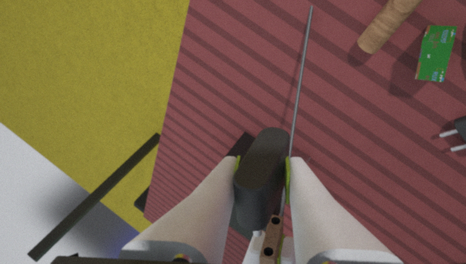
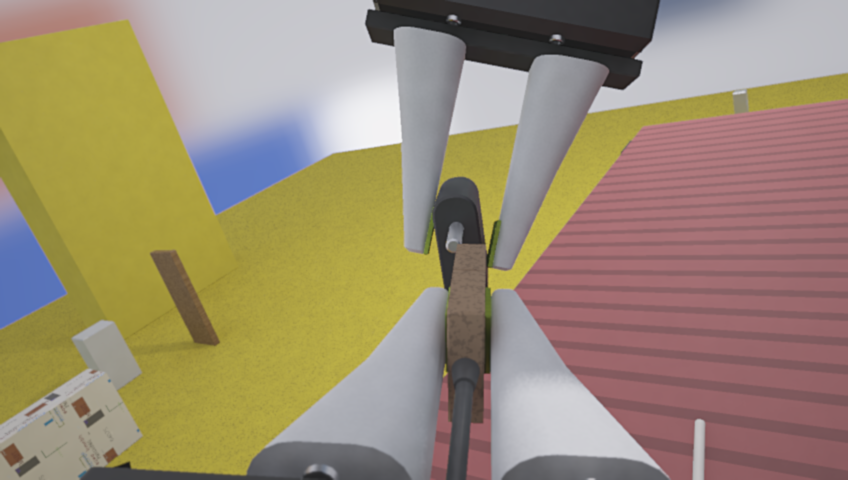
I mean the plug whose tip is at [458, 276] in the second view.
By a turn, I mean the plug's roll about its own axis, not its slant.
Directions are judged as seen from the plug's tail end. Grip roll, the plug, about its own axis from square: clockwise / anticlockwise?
Clockwise

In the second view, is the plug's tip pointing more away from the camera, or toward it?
Toward

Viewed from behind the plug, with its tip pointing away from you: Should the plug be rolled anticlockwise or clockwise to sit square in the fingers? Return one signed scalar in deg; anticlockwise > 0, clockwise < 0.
19

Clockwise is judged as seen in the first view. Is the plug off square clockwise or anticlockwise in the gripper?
Clockwise

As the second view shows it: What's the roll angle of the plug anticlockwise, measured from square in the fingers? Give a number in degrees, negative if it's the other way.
19
